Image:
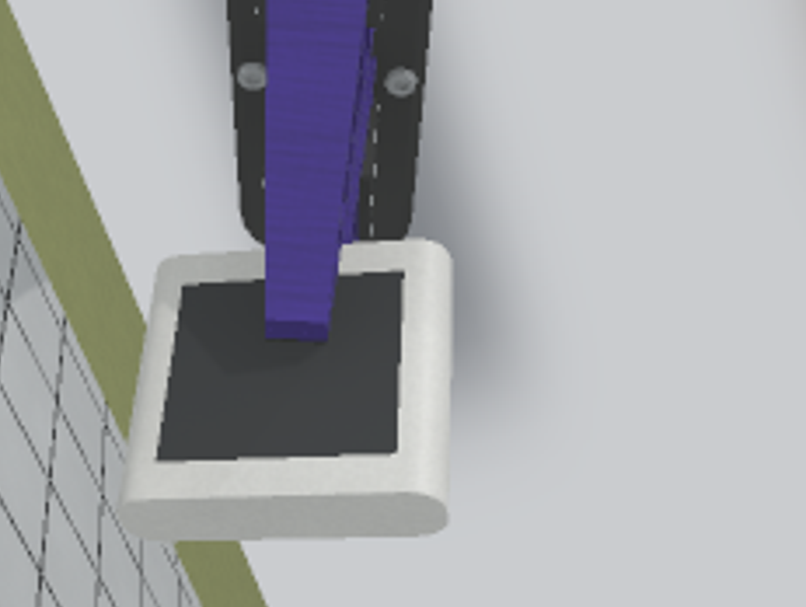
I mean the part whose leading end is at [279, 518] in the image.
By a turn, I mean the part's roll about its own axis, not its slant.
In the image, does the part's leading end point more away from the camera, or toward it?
Toward
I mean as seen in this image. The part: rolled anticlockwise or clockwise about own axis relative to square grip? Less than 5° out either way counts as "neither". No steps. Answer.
Anticlockwise
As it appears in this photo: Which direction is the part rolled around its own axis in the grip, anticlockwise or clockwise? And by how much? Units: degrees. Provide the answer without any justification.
Anticlockwise, 11°
